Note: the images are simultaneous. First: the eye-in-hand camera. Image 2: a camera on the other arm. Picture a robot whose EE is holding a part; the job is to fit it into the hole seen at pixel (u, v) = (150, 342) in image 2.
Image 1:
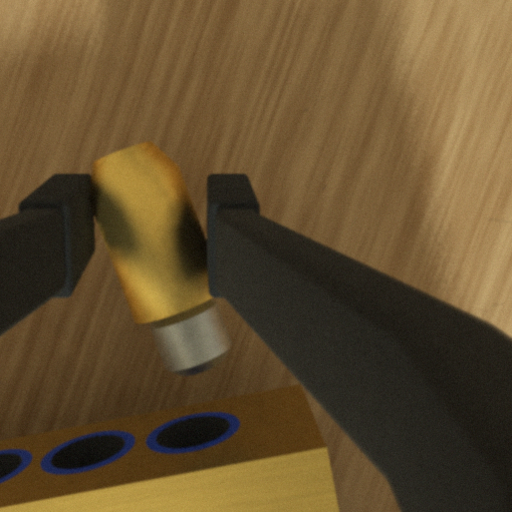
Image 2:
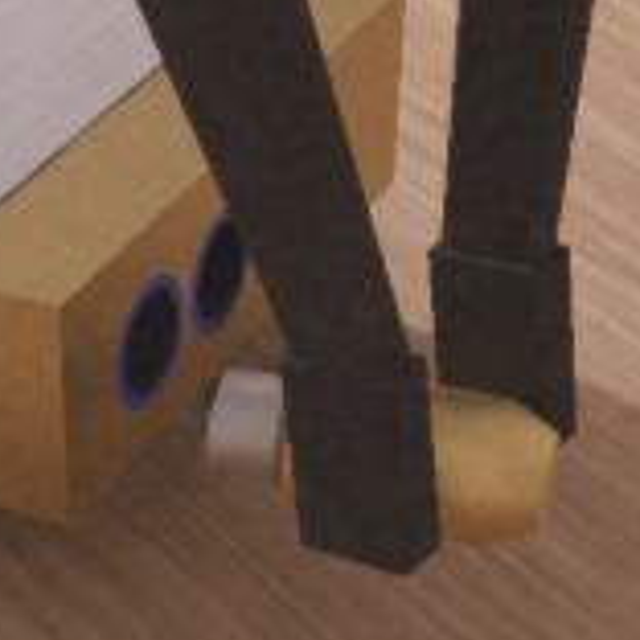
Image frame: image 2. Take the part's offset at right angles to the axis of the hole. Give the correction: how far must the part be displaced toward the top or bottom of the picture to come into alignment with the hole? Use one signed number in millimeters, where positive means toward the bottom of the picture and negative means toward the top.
-7.9 mm
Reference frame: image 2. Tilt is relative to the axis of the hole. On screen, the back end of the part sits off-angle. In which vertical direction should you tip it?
Down
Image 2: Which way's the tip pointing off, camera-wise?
Toward the camera.
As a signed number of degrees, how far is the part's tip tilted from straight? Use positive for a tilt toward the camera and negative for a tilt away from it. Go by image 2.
+8.4°
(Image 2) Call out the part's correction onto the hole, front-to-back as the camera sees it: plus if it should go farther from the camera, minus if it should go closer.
-0.6 mm
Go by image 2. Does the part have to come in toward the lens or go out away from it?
in
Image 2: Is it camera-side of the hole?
No.
